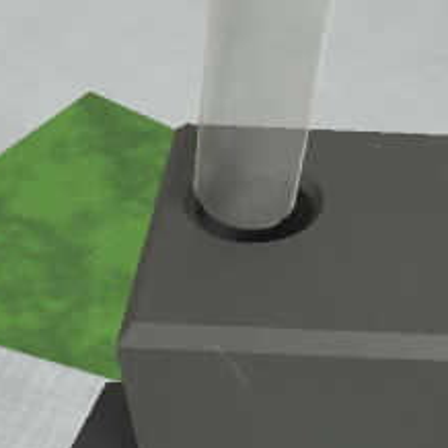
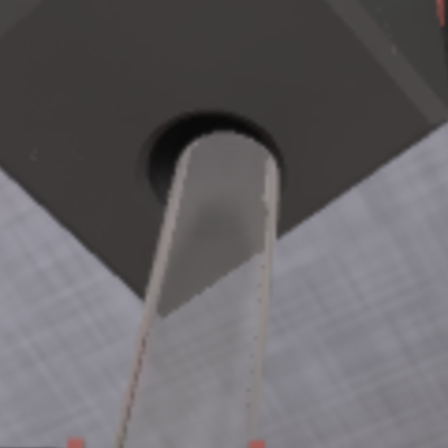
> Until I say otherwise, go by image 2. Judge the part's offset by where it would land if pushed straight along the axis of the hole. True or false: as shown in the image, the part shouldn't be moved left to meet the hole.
False
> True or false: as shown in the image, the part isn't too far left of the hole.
True
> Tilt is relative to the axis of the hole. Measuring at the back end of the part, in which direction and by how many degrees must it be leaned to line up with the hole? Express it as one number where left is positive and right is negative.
-3°
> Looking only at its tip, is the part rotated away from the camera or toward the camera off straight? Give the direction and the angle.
Away from the camera, 11°
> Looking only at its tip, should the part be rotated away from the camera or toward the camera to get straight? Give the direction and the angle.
Toward the camera, 11°
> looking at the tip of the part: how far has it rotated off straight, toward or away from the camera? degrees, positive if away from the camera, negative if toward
+11°
